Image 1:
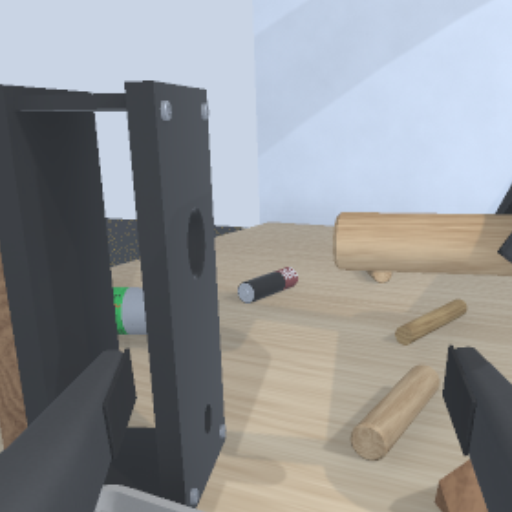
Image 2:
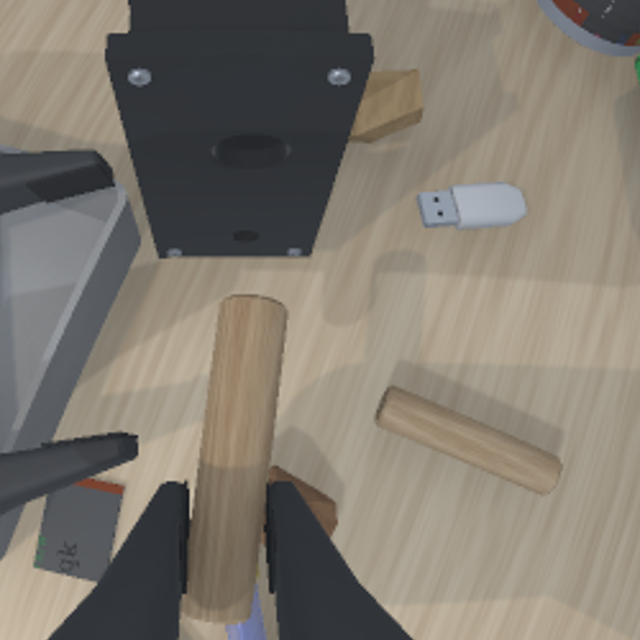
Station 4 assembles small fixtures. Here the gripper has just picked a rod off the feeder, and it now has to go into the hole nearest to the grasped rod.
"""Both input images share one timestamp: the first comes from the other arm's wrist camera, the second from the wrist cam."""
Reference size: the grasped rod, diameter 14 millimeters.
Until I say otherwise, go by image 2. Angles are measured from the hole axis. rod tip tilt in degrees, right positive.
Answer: 8
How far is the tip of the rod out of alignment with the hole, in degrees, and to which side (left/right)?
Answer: 8 degrees, right
